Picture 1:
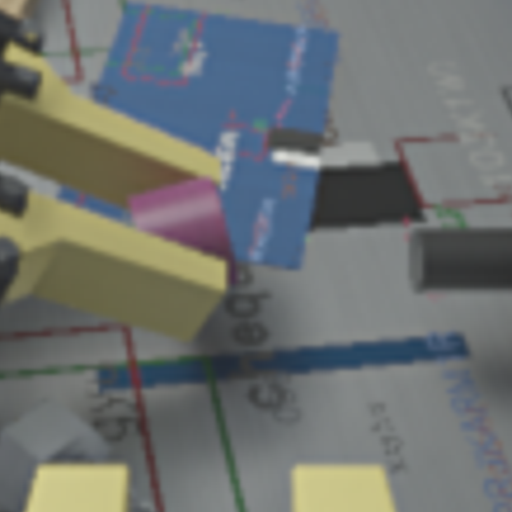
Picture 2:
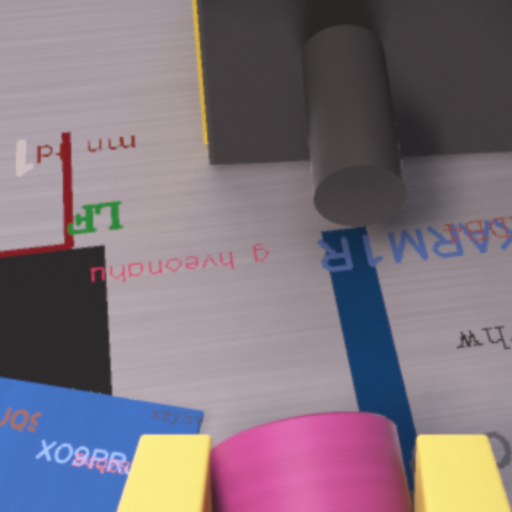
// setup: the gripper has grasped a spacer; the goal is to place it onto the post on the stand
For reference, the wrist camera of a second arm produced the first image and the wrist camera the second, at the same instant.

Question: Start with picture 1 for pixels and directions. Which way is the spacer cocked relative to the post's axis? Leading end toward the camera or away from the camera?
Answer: Toward
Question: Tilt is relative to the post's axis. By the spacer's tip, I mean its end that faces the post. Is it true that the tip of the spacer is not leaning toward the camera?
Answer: No
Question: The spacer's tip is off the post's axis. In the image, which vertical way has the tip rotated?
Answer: Up
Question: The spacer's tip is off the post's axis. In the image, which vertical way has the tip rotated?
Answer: Up
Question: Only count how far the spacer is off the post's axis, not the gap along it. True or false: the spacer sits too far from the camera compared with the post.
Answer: True
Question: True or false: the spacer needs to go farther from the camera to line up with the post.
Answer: False
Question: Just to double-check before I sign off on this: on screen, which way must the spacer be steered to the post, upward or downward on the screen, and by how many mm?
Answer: Downward, 6.3 mm
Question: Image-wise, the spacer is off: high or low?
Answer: High
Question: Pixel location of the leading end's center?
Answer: (226, 228)
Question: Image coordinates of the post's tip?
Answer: (415, 260)
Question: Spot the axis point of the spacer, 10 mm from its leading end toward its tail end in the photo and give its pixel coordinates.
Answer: (175, 242)
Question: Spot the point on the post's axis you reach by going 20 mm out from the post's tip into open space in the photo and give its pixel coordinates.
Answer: (309, 261)
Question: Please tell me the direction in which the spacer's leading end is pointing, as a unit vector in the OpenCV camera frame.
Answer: [0.96, -0.26, 0.04]
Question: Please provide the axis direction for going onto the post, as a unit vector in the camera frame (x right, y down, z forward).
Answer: [0.99, 0.00, 0.11]
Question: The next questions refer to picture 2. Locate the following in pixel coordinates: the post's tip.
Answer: (360, 196)
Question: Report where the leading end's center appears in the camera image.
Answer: (301, 442)
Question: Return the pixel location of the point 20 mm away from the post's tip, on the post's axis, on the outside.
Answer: (375, 324)
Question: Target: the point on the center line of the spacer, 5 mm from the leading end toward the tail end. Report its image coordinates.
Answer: (308, 488)
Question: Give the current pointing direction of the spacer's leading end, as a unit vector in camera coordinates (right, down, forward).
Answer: [-0.17, -0.85, 0.49]
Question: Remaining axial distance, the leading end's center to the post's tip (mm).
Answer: 34.7 mm
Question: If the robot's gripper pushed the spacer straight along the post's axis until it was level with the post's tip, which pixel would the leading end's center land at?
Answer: (285, 201)
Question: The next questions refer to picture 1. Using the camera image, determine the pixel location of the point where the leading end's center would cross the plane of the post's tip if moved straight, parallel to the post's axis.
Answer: (405, 226)
